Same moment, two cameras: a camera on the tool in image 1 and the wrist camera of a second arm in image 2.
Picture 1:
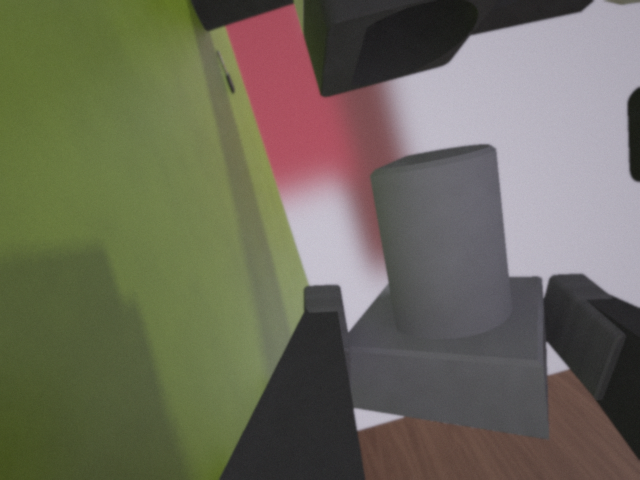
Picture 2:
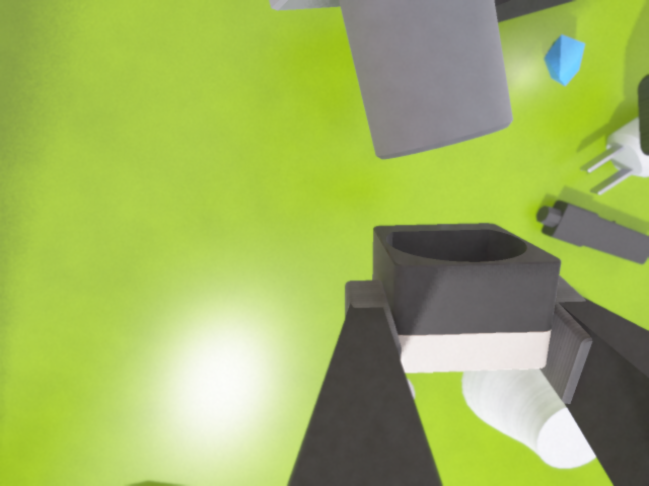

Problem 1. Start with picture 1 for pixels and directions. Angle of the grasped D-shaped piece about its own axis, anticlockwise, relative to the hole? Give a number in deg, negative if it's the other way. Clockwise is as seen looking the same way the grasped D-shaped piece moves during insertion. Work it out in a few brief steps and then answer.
Across its leading end, its midline runs from [378, 164] to [473, 148]
Matched to the hole, that would run from [377, 166] to [469, 146]
So it's rolled about 34° anticlockwise
Answer: +34
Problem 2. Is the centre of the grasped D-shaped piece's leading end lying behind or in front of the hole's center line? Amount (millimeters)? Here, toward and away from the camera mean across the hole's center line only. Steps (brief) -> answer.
Picture 1: leading end at [423, 156], hole at [400, 49]
Picture 2: leading end at [441, 142], hole at [453, 240]
Let g be the gap along the axis, d the offset away from picture 1's camera, and s the offset to the right in picture 1
s ≈ -1.8 mm
In picture 1 it looks 26.1 mm out along the axis: 0.93 g + 0.37 d = 26.1
In picture 2 it looks -4.7 mm across the axis (right is positive): -0.77 d + 0.63 s = -4.7
Solving: g = 26.2 mm, d = 4.6 mm
Answer: Behind, 4.6 mm
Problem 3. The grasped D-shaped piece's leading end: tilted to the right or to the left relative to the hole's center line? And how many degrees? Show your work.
Leading end at [423, 156]
50 mm back along its center line: [448, 331]
If it were straight, that would be at [477, 344]
The difference has a component of 26.1 px to the left
At about 3.85 px/mm, that's 26.1 / 3.85 = 6.8 mm
Its back end leans asin(6.8 / 50) = 8° that way, so its leading end points to the right
Answer: Right, 8°
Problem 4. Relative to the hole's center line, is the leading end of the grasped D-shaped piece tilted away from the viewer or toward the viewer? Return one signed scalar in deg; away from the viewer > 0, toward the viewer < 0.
-12
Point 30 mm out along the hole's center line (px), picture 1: [434, 166]
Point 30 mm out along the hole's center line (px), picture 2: [461, 127]
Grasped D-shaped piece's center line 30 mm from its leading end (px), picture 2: [416, 19]
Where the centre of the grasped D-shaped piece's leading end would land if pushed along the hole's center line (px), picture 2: [435, 240]
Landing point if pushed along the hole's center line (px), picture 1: [395, 58]
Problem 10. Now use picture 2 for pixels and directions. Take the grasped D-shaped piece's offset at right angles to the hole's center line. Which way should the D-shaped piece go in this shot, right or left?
It should go right.
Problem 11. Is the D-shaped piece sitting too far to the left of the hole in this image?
Yes
